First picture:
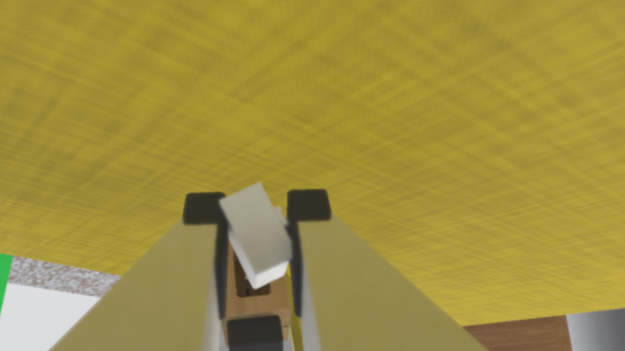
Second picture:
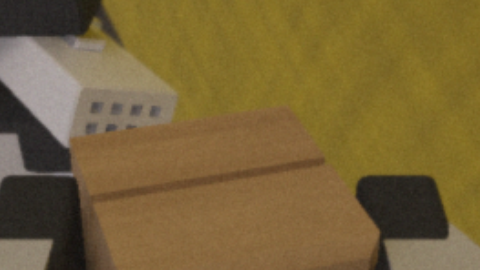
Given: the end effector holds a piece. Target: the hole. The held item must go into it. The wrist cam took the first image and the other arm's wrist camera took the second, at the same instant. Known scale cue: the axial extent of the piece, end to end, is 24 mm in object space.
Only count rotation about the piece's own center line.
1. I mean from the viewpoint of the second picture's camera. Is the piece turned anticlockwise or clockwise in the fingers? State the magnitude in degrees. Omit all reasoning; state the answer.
clockwise, 24°
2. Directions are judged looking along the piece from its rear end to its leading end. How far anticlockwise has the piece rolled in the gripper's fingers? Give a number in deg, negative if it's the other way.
24
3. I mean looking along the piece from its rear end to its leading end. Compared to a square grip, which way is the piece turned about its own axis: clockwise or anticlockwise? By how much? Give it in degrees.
anticlockwise, 24°
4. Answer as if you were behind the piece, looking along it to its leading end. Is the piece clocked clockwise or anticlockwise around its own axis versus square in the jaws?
anticlockwise
